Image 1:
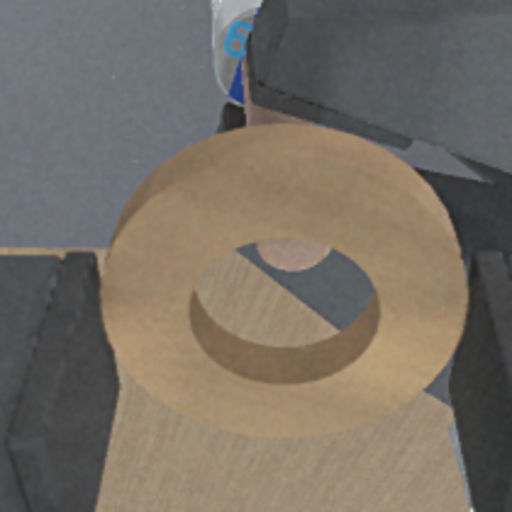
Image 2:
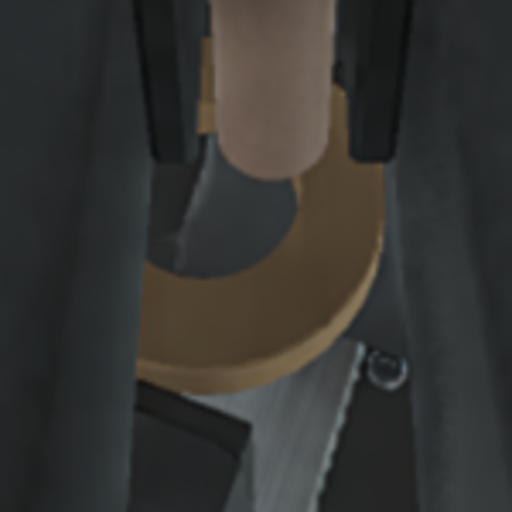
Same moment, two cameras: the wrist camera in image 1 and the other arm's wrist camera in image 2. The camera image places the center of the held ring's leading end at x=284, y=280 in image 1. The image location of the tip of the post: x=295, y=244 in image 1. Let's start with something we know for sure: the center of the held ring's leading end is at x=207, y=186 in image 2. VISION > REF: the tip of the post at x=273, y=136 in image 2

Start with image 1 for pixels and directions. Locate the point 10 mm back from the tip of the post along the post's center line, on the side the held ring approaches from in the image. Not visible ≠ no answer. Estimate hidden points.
x=304, y=309
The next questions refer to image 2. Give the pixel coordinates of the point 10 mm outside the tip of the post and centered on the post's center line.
x=273, y=210
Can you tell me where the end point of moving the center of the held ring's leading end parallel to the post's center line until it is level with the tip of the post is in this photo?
x=200, y=87
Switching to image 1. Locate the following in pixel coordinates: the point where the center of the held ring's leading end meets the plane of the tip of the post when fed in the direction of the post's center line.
x=274, y=191
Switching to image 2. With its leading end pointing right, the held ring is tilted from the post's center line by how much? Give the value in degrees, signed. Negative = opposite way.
0
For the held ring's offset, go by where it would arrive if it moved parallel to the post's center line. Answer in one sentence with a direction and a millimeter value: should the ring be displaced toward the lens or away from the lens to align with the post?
It should be displaced 5 mm toward the lens.
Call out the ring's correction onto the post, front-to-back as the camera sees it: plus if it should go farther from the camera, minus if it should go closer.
-5 mm
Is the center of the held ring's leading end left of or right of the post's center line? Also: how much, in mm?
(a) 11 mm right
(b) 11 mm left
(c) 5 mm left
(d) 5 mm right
c
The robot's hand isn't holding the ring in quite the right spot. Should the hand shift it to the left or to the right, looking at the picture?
It should shift it to the right.
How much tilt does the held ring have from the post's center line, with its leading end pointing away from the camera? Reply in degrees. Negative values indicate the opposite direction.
-5
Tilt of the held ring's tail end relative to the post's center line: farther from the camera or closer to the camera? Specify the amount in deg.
5 degrees farther
